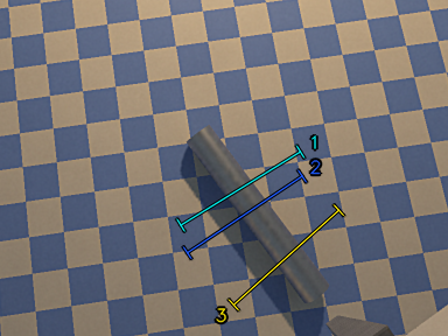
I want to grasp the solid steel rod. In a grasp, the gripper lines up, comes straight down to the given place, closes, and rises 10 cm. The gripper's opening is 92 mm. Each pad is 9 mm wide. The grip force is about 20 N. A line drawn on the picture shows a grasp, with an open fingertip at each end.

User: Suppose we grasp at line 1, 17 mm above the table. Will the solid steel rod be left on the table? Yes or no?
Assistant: Yes
